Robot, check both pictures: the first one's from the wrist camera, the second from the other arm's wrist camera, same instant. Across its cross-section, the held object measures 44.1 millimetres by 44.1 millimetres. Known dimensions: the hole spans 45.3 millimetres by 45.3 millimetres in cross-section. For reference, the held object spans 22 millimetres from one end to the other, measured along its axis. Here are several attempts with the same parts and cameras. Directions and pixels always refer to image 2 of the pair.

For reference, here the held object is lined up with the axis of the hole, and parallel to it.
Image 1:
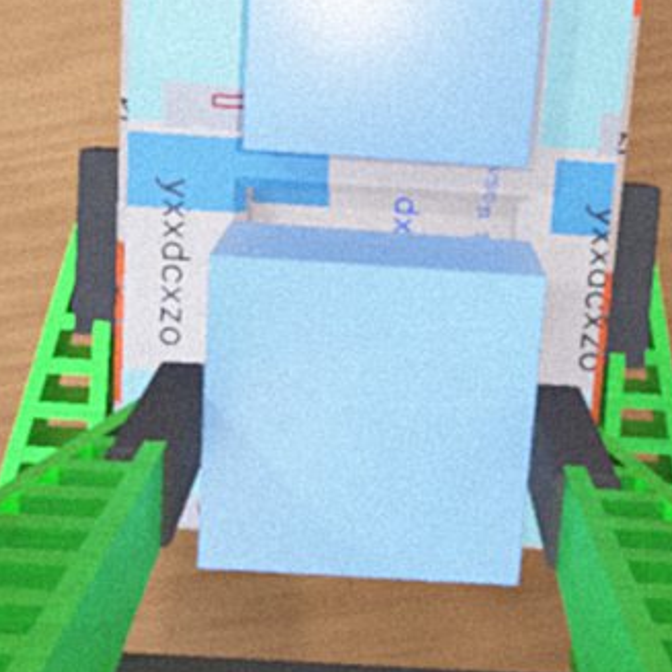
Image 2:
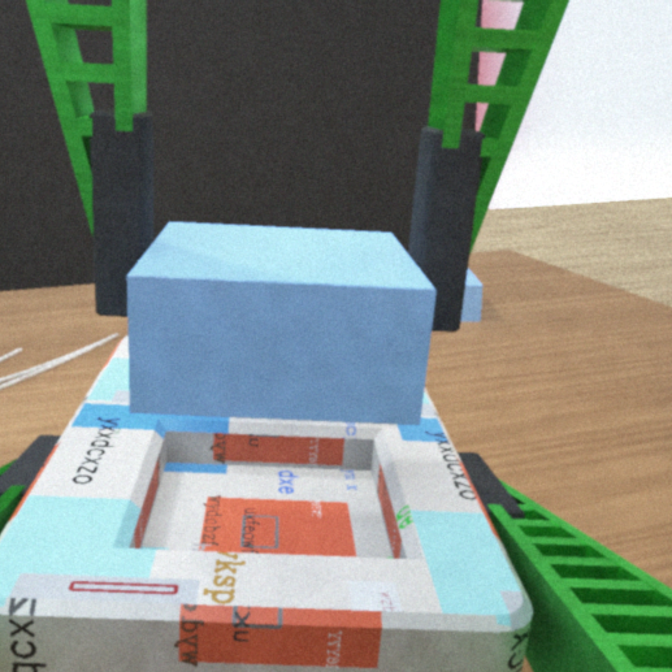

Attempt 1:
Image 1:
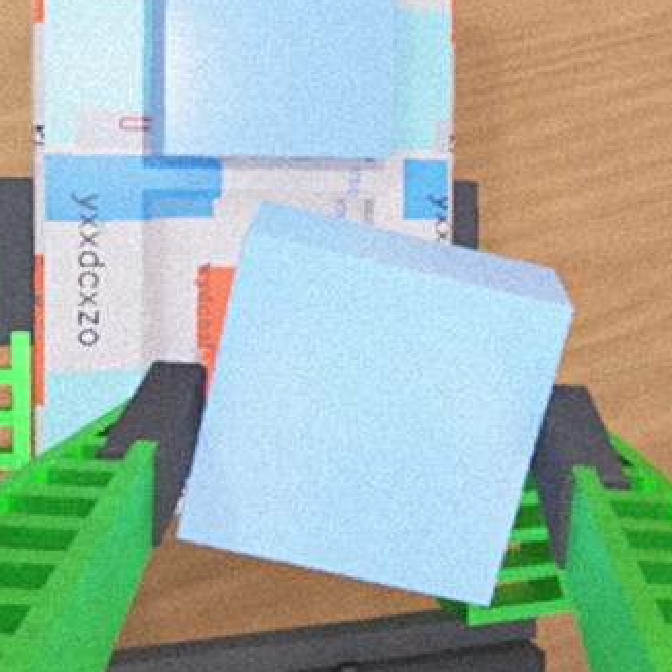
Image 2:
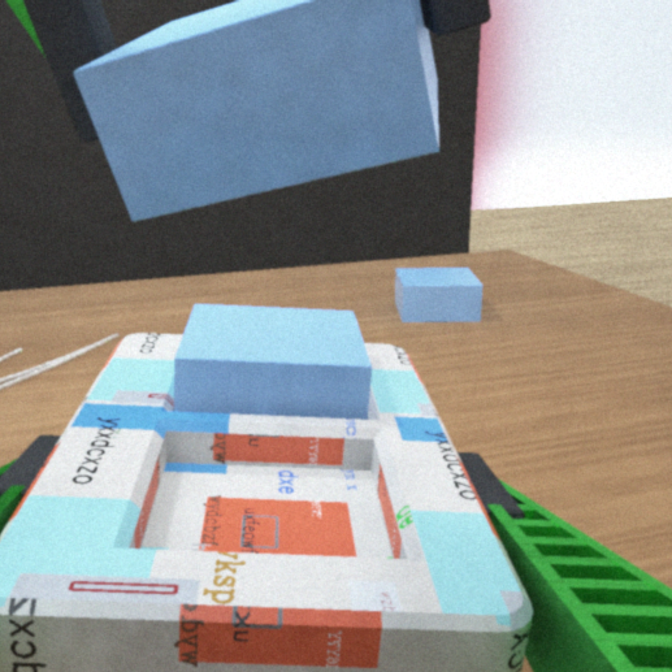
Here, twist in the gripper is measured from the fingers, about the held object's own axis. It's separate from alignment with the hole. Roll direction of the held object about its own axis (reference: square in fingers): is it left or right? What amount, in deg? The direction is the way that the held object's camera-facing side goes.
left, 10.0°
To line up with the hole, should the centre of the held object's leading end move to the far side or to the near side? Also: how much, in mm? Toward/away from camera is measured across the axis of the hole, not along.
far side, 1.0 mm
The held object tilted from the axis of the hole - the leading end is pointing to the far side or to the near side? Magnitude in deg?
far side, 9.8°
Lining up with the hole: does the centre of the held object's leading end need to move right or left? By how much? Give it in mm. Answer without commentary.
left, 2.2 mm
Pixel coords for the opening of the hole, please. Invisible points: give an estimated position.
(270, 477)

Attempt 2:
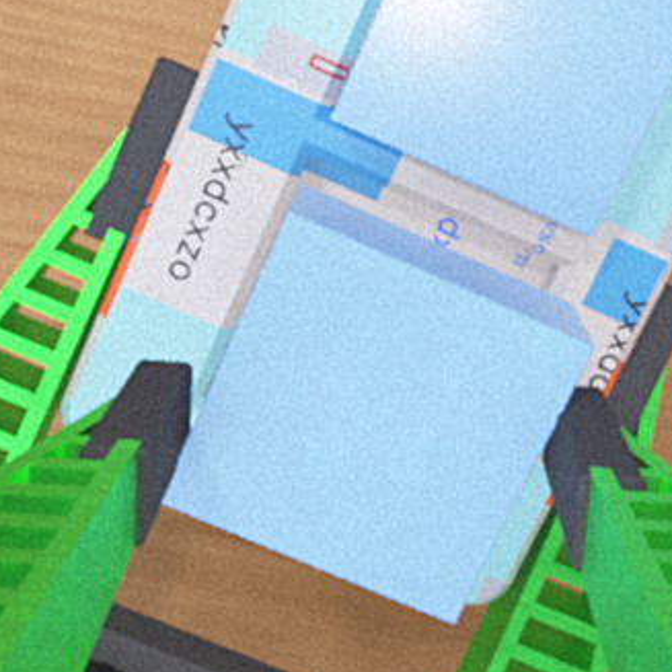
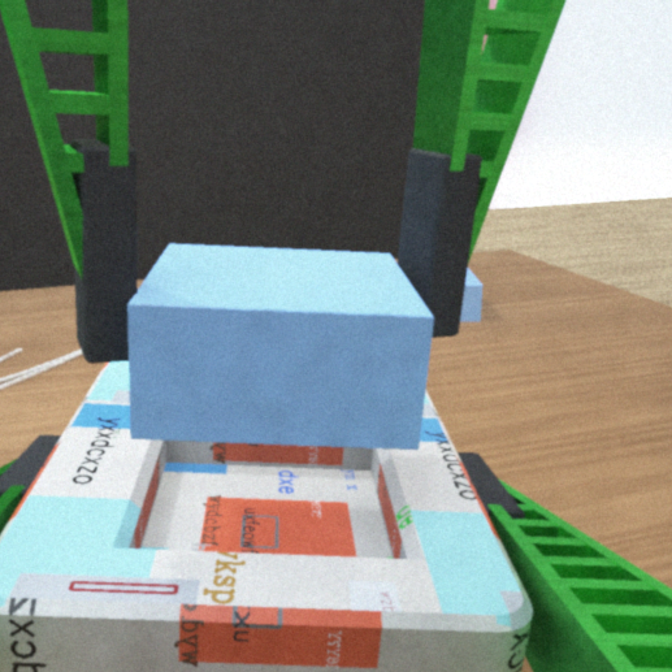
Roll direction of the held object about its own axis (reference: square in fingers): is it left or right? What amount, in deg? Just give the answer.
left, 20.6°
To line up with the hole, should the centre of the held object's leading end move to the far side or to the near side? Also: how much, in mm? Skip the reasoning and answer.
far side, 0.4 mm
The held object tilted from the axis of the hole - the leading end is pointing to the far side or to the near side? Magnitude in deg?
near side, 0.1°
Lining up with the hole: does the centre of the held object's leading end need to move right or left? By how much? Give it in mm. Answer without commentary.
left, 0.2 mm
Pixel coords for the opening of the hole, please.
(270, 477)

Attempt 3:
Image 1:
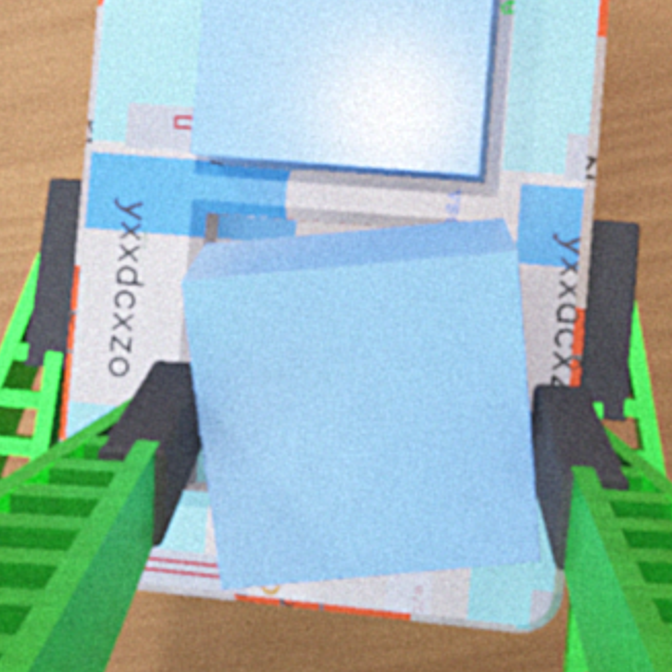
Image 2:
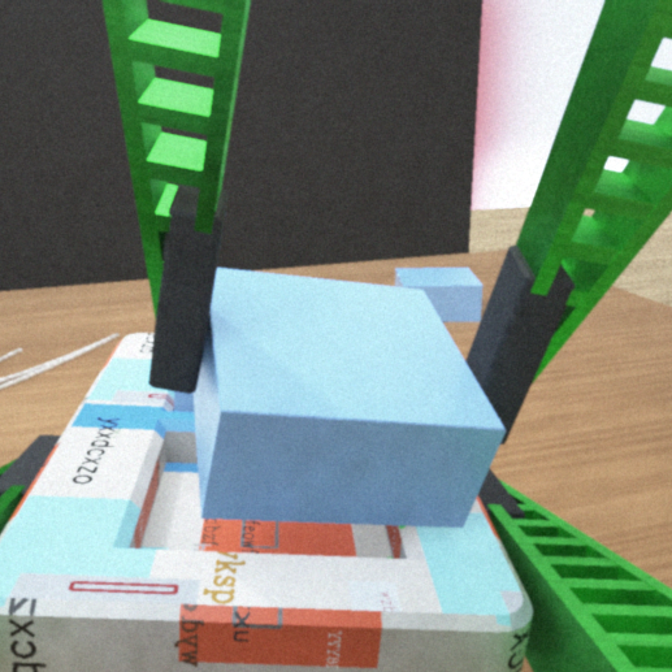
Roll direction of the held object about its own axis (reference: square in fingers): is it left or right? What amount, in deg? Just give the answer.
right, 9.0°
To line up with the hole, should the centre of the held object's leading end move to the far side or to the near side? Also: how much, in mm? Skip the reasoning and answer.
near side, 0.7 mm
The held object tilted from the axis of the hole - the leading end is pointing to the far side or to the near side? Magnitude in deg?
far side, 12.8°
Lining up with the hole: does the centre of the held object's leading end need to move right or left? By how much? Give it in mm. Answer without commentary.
left, 7.7 mm
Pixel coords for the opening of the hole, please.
(270, 477)

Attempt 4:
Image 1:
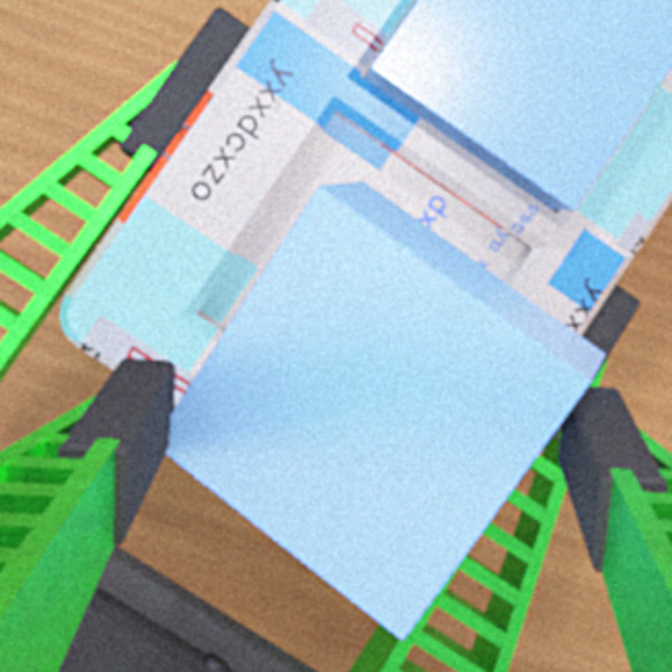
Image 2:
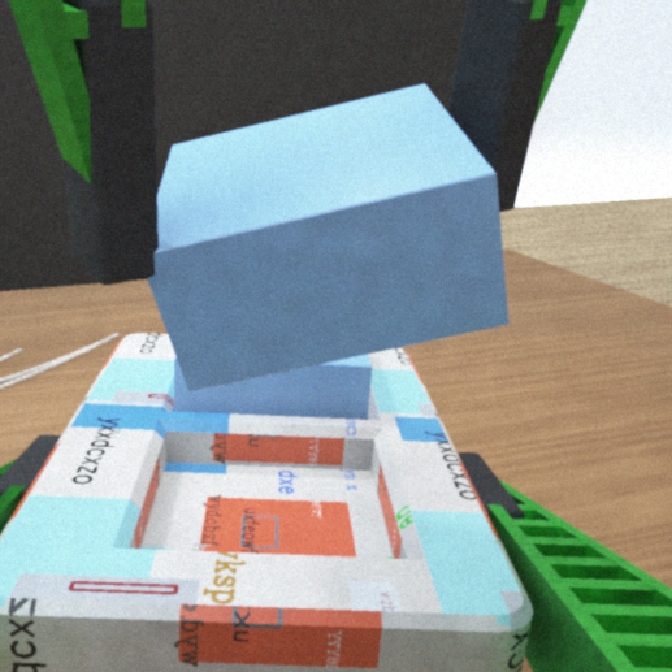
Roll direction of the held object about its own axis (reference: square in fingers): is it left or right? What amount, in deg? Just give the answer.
left, 30.4°
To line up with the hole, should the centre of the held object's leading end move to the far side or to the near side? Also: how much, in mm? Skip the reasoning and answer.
far side, 8.7 mm
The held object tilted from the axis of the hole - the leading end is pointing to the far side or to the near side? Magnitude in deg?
far side, 14.4°
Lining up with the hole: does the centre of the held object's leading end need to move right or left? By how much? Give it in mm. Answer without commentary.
left, 8.6 mm
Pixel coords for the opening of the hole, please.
(270, 477)

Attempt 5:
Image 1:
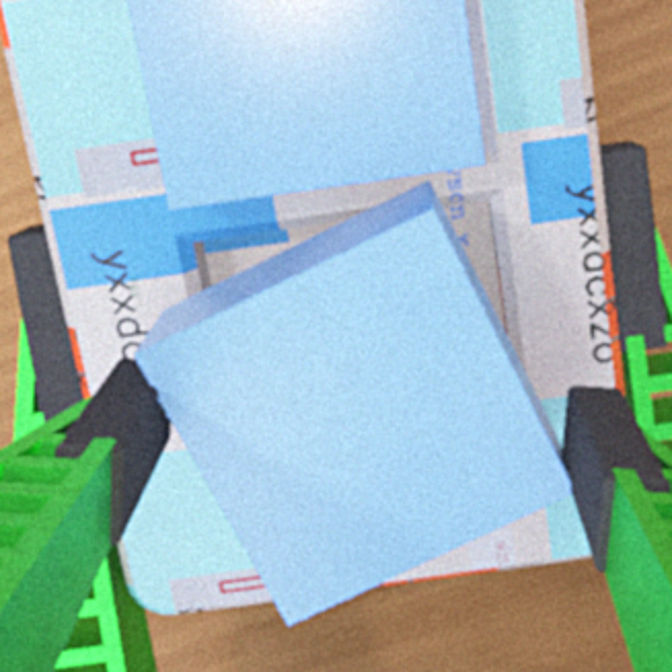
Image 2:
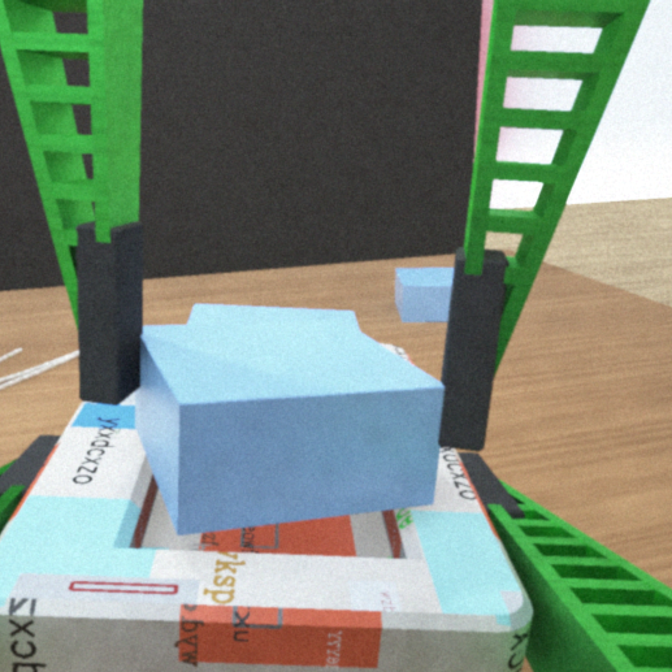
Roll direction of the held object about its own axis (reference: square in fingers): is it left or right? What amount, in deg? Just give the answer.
right, 30.3°
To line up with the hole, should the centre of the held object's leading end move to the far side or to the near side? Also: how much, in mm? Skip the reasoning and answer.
near side, 0.1 mm
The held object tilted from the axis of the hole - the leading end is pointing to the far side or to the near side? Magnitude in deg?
near side, 2.9°
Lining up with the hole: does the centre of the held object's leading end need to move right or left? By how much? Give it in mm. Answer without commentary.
0.0 mm
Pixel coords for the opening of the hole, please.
(270, 477)
